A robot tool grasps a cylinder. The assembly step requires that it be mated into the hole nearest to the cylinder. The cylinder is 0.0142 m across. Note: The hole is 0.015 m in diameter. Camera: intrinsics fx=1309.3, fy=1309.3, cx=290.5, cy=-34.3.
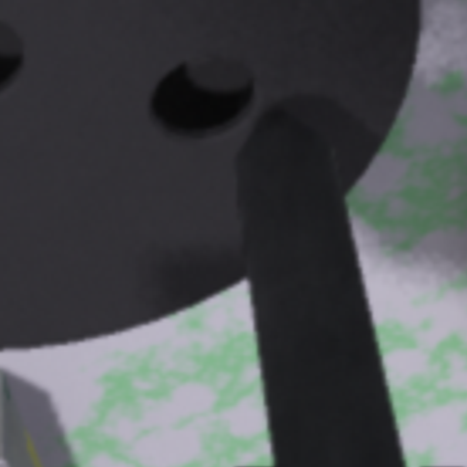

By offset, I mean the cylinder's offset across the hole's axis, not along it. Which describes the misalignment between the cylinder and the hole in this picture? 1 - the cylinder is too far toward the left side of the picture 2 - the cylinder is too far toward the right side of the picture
2

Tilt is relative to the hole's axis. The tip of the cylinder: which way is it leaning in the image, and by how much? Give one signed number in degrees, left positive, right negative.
-5°

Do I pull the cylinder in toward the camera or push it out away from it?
Pull it in toward the camera, 5 mm.
